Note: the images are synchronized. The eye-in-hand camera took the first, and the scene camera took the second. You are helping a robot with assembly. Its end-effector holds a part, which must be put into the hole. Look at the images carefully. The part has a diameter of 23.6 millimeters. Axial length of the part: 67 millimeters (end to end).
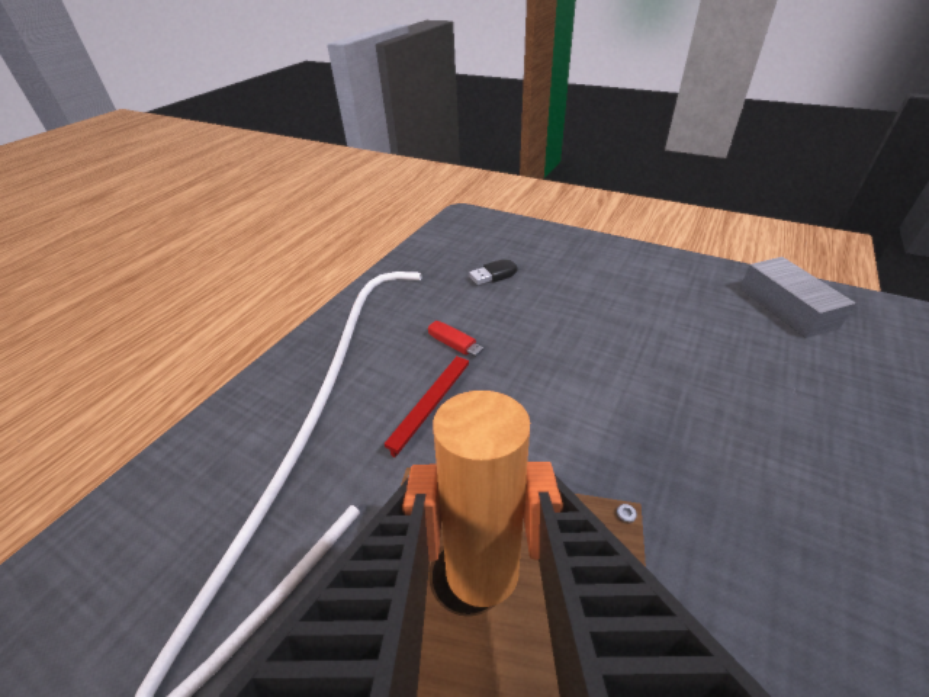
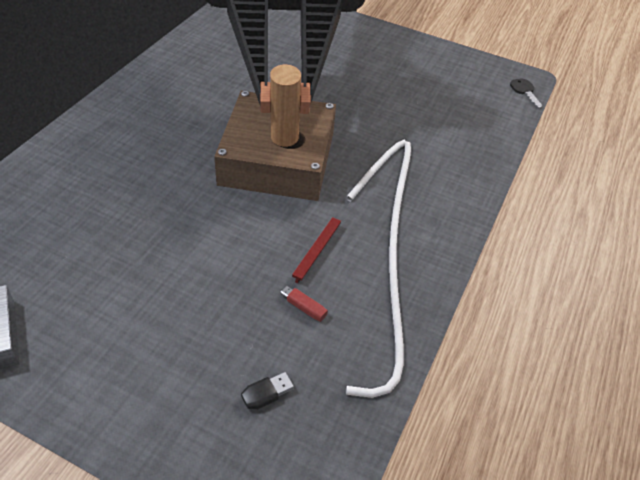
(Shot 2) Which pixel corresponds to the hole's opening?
x=290, y=139
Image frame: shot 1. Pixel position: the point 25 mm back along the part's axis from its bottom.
x=482, y=524
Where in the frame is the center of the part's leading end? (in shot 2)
x=284, y=136
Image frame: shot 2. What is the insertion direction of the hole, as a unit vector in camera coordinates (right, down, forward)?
[-0.06, 0.66, 0.75]
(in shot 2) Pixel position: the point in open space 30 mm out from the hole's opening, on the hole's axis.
x=291, y=110
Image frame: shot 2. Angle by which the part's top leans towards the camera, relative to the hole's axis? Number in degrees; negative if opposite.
+6
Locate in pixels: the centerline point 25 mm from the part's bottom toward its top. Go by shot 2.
x=285, y=114
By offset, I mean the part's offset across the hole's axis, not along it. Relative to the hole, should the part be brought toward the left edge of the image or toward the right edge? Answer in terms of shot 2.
It should be brought toward the right edge.
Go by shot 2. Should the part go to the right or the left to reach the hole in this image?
The right
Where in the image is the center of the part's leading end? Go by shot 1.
x=482, y=569
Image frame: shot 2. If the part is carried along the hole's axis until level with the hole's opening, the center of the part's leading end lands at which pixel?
x=284, y=139
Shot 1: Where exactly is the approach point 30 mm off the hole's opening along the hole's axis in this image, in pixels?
x=464, y=529
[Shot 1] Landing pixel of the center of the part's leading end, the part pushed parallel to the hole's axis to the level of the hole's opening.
x=482, y=573
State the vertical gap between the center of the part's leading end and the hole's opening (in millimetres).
3
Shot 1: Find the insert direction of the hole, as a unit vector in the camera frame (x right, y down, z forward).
[0.04, 0.74, 0.67]
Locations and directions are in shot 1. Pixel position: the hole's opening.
x=468, y=573
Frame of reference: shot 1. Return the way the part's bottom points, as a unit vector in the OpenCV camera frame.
[0.03, 0.81, 0.59]
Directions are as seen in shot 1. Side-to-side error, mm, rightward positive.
5 mm
